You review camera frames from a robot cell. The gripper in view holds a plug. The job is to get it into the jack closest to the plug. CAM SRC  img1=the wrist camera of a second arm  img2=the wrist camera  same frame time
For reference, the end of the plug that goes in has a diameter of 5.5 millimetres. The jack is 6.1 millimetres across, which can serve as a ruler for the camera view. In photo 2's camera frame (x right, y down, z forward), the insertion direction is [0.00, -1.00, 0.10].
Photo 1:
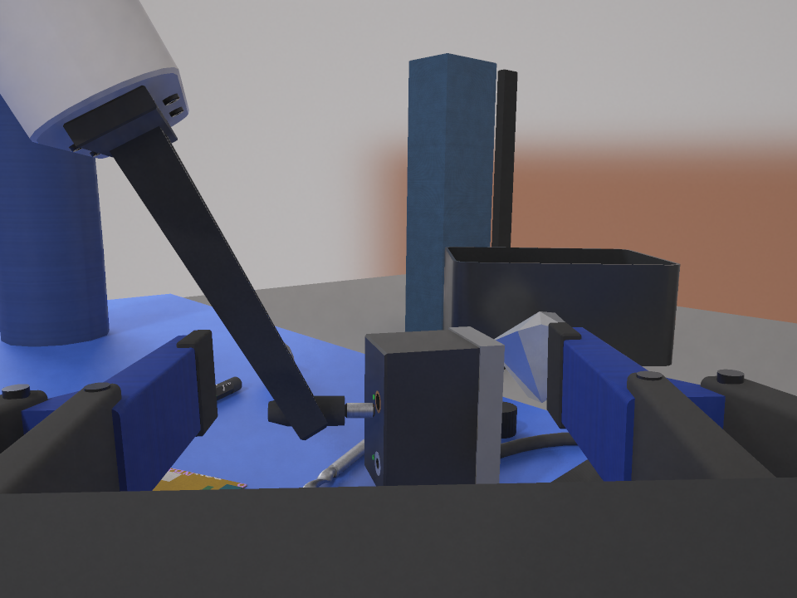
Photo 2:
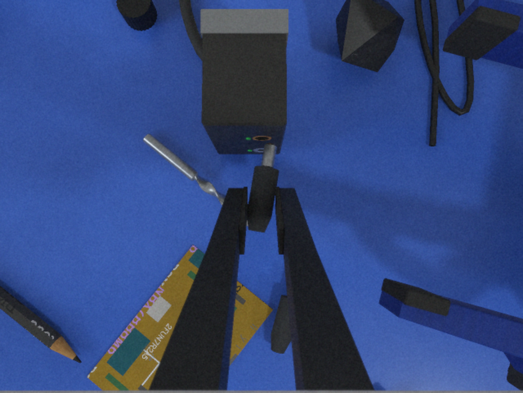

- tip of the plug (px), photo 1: (374, 410)
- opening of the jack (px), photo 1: (378, 401)
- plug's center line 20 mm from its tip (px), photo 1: (319, 410)
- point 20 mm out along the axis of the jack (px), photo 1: (324, 406)
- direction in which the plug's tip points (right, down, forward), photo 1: [0.99, 0.01, 0.11]
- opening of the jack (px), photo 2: (262, 138)
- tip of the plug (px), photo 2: (270, 144)
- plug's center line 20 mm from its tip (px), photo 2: (263, 189)
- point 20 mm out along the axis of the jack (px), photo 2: (262, 184)
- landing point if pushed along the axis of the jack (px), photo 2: (270, 139)
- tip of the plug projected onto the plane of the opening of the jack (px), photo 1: (380, 409)

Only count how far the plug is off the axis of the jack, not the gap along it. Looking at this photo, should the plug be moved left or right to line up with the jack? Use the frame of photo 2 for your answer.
It should be moved left.

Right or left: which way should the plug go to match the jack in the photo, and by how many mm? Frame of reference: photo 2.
Left, 3.9 mm

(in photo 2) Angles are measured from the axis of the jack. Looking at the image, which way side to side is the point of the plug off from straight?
Right

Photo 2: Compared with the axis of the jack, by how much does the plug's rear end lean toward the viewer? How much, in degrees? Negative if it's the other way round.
1

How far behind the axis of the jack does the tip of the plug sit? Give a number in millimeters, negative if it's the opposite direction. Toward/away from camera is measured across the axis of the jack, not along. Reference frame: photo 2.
1.8

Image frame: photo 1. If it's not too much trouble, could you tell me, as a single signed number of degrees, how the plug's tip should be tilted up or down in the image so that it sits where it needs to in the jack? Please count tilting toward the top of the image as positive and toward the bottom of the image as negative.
+4°

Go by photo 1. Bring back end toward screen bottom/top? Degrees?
Toward screen bottom, 4°
